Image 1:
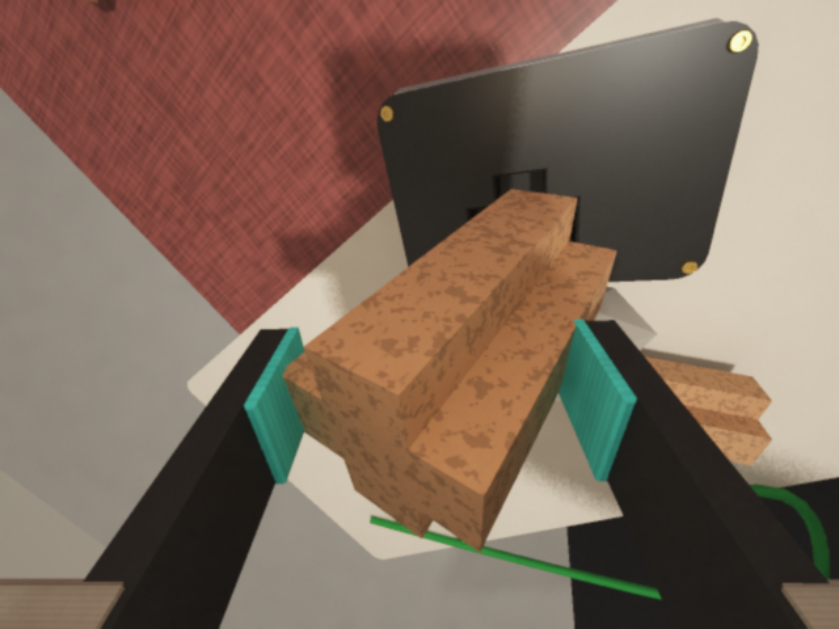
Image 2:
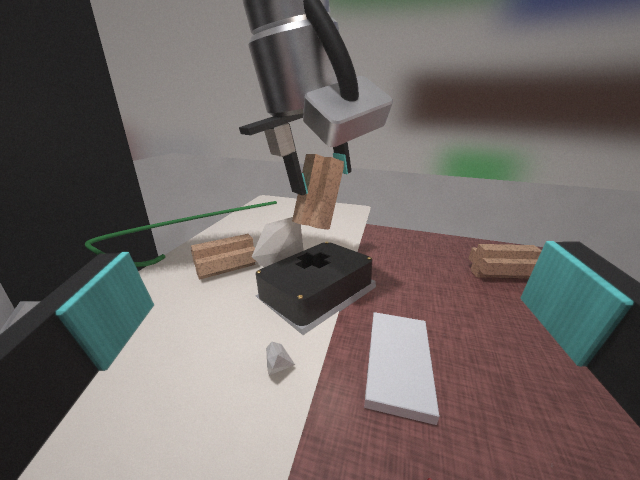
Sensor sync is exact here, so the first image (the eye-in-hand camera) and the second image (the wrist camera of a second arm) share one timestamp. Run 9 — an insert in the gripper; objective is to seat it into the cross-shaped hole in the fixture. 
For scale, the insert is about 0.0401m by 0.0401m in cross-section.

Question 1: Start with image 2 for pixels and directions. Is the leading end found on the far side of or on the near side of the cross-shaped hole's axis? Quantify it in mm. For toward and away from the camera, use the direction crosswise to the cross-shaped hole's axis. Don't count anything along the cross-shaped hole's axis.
near side, 7.7 mm
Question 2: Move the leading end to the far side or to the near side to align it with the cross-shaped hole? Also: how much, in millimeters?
far side, 7.7 mm
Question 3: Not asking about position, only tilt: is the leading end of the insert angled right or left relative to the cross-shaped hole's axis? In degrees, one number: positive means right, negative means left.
-15
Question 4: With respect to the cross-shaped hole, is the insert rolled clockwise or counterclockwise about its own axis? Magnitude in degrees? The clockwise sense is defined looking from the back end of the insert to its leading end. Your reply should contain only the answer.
clockwise, 8 degrees
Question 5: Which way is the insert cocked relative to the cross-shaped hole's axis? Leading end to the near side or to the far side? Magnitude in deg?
near side, 15 degrees
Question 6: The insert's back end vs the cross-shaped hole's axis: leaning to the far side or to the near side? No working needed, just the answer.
far side
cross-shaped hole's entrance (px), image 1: (521, 227)
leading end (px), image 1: (533, 262)
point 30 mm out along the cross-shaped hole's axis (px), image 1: (519, 258)
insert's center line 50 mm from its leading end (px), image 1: (441, 371)
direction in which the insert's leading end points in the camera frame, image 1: [0.57, -0.53, 0.63]
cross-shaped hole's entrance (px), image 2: (312, 259)
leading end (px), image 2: (311, 225)
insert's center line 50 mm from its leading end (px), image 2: (321, 179)
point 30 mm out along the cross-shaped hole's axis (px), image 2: (311, 236)
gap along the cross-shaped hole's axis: 46.1 mm
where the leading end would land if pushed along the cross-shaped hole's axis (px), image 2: (313, 262)
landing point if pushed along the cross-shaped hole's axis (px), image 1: (533, 211)
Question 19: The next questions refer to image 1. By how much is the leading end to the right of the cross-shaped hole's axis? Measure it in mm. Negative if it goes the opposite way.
4.4
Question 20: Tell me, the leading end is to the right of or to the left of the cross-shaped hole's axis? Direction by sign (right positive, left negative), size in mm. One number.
4.4
